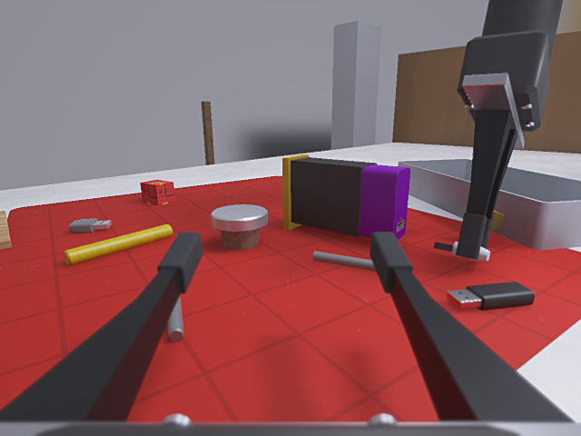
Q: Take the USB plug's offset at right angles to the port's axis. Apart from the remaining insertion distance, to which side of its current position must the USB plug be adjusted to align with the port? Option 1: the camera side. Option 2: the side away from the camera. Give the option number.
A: 2
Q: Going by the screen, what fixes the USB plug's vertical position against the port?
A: Bring it higher
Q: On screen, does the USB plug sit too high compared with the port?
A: No
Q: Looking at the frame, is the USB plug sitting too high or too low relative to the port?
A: Too low
